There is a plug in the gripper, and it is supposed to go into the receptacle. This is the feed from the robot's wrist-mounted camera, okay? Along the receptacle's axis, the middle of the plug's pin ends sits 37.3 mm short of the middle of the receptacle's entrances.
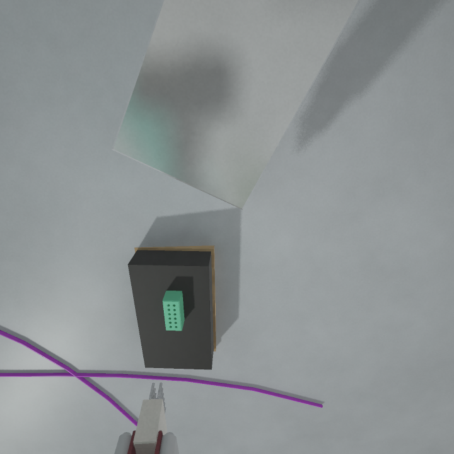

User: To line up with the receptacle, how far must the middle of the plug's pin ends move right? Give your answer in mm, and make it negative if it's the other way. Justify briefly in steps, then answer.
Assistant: Leading end at [159, 396], receptacle at [172, 316]
Gap along the axis ≈ 37.3 mm
Pushed straight in, it lands at [179, 318]
Its miss has a component of 7.4 px right
Scale that way ≈ 2.18 px/mm
Offset = 7.4 / 2.18 = 3.4 mm
Final answer: -3.4
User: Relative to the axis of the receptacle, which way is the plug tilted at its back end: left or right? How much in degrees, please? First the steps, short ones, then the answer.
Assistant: Leading end at [159, 396]
10 mm back along its center line: [153, 426]
If it were straight, that would be at [151, 426]
The difference has a component of 2.4 px right
At about 3.22 px/mm, that's 2.4 / 3.22 = 0.7 mm
Its back end leans asin(0.7 / 10) = 4° that way, so its leading end points left
Final answer: right, 4°
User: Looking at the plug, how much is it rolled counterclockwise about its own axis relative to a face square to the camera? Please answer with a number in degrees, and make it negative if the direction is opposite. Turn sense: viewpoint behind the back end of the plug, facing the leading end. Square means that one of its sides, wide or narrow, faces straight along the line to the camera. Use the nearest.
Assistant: +12
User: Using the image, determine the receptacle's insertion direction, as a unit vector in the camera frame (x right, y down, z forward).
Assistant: [0.03, -0.42, 0.91]
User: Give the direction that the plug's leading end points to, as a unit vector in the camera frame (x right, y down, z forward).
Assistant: [-0.04, -0.42, 0.91]
